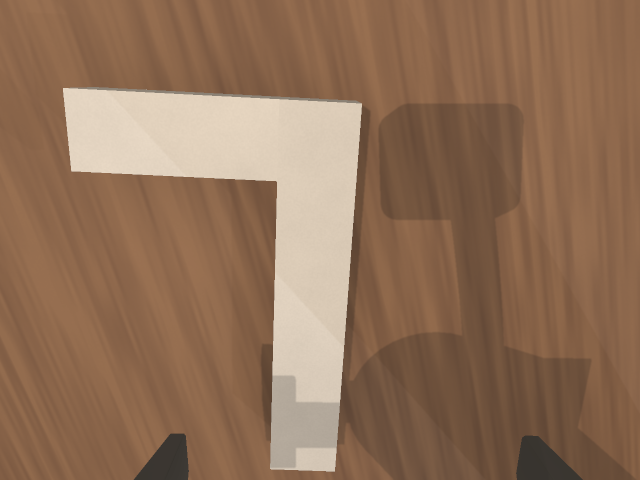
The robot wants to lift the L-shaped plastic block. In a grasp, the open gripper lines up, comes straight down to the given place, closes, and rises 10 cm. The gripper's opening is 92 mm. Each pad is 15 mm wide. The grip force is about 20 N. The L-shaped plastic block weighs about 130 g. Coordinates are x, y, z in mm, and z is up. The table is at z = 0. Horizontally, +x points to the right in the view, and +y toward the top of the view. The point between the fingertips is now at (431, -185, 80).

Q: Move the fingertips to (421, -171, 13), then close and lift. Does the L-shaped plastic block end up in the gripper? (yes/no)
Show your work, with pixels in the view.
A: Open fingertips: (200, 303) and (432, 305)
Their height above the table: 13 mm
Way in: clear.
The fingers overlap it by 11 mm from their tips.
Width at the pads: 26 mm
Once gripped, the pads press on it head-on.
Weight: about 130 g
Center of mass: (272, 246), 28 mm horizontally from the middle of where it's gripped
The pads can hold that.
Answer: yes
